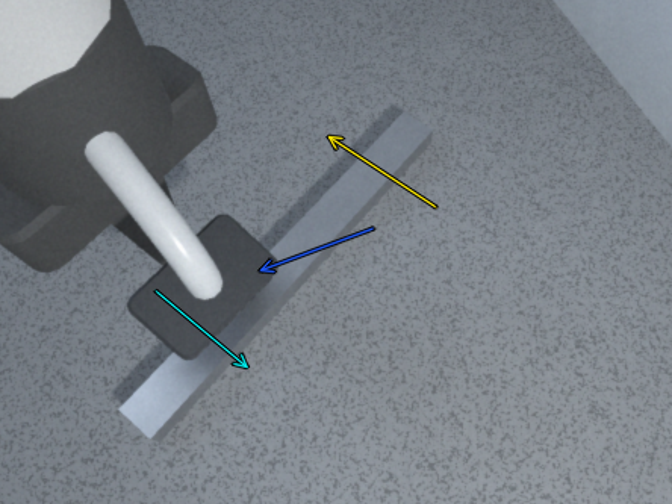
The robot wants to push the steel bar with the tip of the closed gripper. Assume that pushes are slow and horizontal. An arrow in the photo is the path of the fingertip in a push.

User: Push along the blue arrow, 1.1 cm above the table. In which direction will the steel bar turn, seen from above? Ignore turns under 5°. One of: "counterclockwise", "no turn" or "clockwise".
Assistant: no turn
